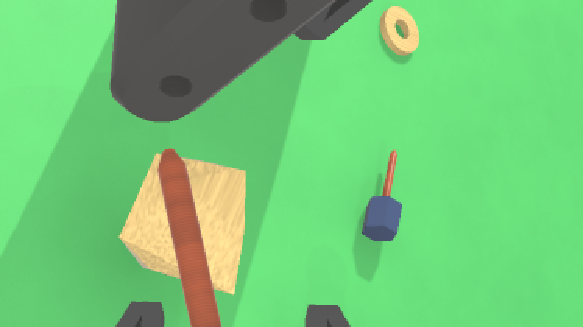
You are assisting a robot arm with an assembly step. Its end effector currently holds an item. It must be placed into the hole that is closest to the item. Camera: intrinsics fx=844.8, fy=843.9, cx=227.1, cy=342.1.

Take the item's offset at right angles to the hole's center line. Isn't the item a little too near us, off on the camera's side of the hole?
Yes
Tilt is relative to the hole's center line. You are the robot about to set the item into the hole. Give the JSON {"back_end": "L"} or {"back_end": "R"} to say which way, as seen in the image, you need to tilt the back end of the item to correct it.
{"back_end": "L"}
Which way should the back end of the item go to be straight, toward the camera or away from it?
Toward the camera, by 7°.
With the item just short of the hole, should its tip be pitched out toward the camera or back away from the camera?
Back away from the camera
